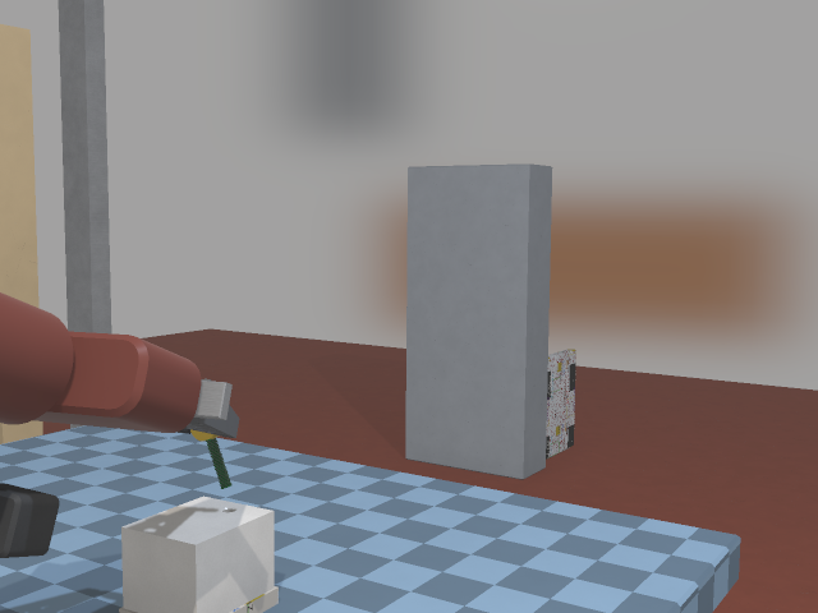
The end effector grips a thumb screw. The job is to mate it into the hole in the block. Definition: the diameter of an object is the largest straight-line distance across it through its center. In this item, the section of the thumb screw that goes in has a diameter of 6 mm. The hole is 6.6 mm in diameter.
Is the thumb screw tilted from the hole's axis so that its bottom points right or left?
right
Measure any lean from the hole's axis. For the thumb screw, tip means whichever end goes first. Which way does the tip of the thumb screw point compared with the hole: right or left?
Right
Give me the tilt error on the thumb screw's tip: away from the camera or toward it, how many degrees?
Toward the camera, 10°
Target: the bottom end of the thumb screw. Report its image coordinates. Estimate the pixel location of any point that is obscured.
(226, 487)
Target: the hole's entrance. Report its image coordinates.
(228, 510)
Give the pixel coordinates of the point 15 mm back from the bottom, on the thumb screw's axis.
(217, 458)
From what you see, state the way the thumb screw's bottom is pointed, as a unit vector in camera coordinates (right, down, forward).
[0.31, 0.95, 0.00]
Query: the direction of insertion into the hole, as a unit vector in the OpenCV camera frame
[-0.01, 1.00, 0.10]
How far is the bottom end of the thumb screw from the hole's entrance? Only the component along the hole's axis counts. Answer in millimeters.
12.2 mm
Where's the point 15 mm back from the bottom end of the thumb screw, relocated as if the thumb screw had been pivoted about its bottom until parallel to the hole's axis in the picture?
(226, 457)
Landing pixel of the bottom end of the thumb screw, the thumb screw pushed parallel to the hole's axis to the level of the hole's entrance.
(227, 511)
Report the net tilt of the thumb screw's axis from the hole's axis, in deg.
20
